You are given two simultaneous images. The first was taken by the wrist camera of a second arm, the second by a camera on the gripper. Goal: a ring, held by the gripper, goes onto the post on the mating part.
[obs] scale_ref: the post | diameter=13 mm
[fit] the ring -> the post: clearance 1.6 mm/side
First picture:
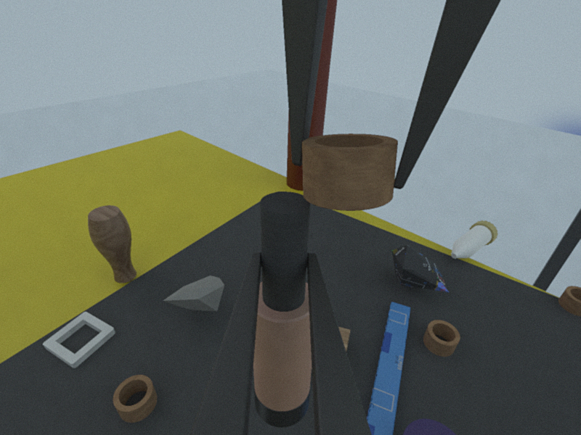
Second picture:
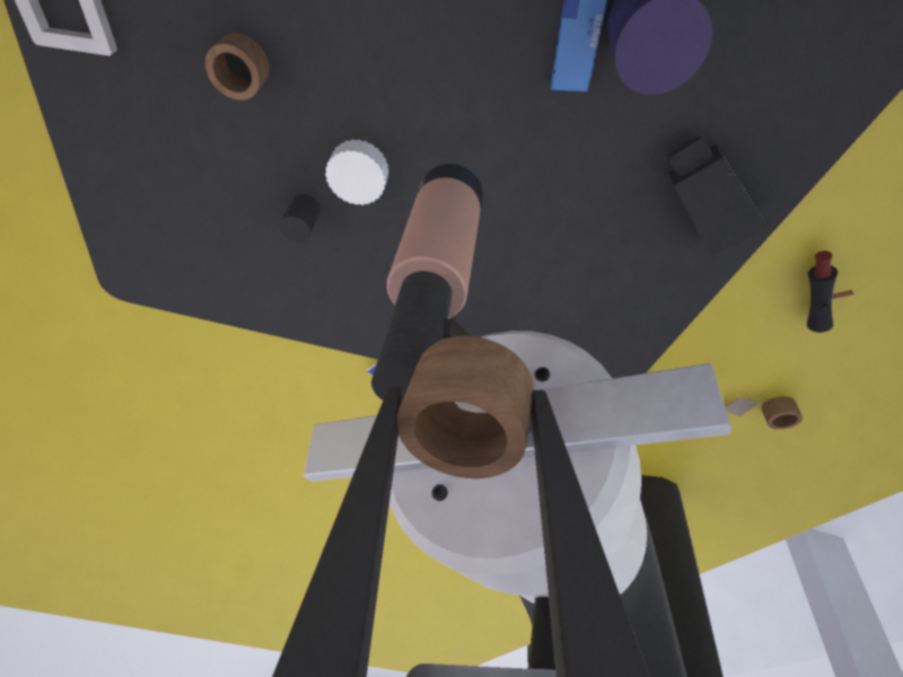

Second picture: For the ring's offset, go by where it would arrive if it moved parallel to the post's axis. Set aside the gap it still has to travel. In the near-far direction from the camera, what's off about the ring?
It's too near the camera.
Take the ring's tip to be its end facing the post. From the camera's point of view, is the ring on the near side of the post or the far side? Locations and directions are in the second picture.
The near side.
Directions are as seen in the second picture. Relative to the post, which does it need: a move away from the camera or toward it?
away
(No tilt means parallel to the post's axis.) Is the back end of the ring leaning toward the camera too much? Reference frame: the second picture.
Yes
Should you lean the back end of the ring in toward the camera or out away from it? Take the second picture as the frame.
away
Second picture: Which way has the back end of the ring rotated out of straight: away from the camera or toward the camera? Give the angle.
Toward the camera, 4.0°
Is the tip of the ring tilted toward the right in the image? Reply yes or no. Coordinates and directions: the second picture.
yes
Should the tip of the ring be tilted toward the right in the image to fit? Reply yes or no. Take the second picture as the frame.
no
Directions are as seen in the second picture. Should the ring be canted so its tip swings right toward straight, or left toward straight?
Left
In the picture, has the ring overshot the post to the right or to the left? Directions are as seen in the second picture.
It has overshot to the right.
